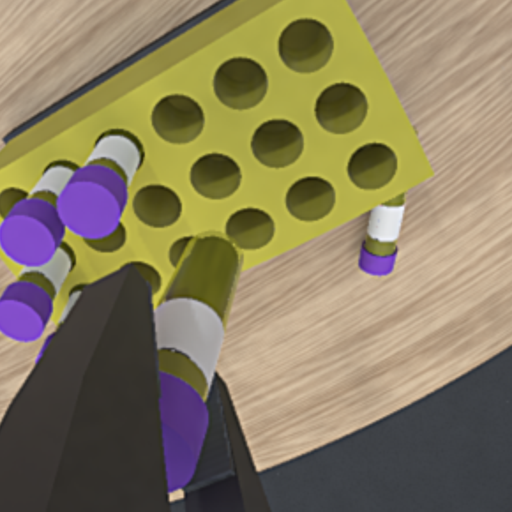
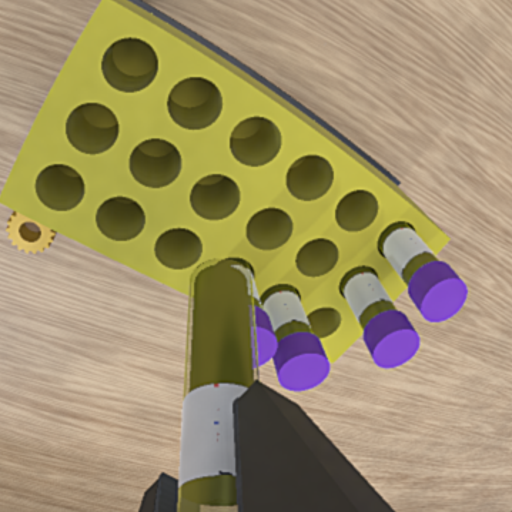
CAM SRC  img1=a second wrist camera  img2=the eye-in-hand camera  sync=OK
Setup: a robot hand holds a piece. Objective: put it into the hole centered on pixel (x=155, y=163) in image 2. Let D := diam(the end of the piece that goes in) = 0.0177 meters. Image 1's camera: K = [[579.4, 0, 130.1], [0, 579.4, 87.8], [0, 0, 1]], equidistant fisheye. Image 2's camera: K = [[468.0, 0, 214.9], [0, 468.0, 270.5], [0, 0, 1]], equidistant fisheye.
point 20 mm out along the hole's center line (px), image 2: [154, 183]
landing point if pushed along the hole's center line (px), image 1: [224, 169]
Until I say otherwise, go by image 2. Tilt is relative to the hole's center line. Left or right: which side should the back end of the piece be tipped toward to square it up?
Right
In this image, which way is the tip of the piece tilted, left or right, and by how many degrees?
Right, 6 degrees
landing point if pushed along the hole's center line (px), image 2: [203, 193]
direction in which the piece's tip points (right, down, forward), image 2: [0.00, -0.66, 0.75]
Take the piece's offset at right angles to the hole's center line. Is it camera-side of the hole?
No.
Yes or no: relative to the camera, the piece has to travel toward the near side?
Yes
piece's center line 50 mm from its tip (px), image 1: [178, 350]
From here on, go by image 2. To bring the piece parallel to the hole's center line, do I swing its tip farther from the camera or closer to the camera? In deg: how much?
farther, 8 deg
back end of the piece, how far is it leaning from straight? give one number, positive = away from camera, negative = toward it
+8°
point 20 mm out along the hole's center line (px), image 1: [279, 166]
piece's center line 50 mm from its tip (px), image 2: [222, 438]
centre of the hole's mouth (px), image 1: [277, 143]
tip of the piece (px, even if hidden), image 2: [220, 280]
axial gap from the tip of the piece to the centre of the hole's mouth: 0.0605 m
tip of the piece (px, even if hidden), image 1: [214, 256]
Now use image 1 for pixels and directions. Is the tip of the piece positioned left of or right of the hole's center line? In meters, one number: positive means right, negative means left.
-0.0203
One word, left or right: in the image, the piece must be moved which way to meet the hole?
right
